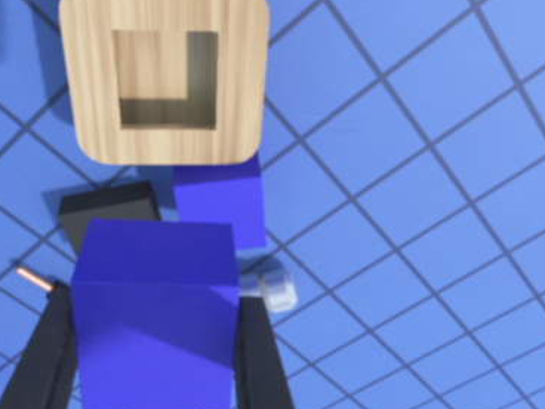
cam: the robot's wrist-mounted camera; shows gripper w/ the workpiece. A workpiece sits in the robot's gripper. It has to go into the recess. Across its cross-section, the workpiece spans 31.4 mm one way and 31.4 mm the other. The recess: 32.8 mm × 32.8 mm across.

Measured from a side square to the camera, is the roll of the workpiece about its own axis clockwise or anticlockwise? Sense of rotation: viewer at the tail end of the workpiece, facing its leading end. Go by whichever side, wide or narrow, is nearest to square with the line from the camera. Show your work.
Across its leading end, its midline runs from (94, 280) to (228, 283)
Square to the camera, that would run from (94, 276) to (227, 287)
So it's rolled about 4° anticlockwise
Answer: anticlockwise
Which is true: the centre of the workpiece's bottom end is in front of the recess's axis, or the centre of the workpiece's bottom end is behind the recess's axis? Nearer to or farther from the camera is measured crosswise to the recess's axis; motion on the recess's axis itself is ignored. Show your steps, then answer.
Leading end at (161, 282), recess at (166, 82)
Gap along the axis ≈ 89.8 mm
Pushed straight in, it lands at (167, 104)
Its miss has a component of 21.3 px away from the viewer
Scale that way ≈ 2.93 px/mm
Offset = 21.3 / 2.93 = 7.3 mm
Answer: behind
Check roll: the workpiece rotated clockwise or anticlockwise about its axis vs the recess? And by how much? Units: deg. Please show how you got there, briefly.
Across its leading end, its midline runs from (94, 280) to (228, 283)
Matched to the recess, that would run from (94, 282) to (228, 281)
So it's rolled about 2° clockwise
Answer: clockwise, 2°
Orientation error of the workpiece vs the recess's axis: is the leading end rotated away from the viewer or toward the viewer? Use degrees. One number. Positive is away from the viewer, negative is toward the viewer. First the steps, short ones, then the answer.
Leading end at (161, 282)
20 mm back along its center line: (158, 328)
If it were straight, that would be at (159, 343)
The difference has a component of 13.3 px toward the viewer
At about 3.29 px/mm, that's 13.3 / 3.29 = 4.0 mm
Its tail end leans asin(4.0 / 20) = 12° that way, so its leading end points away from the viewer
Answer: 12
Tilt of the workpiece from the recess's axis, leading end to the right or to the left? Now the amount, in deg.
right, 1°
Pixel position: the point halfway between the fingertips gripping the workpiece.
(159, 309)
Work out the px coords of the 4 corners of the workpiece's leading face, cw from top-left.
(90, 218), (231, 222), (224, 338), (98, 335)
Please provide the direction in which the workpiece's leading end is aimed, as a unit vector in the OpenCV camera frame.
[-0.05, -0.55, 0.83]
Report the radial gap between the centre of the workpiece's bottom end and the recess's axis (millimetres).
7.3 mm
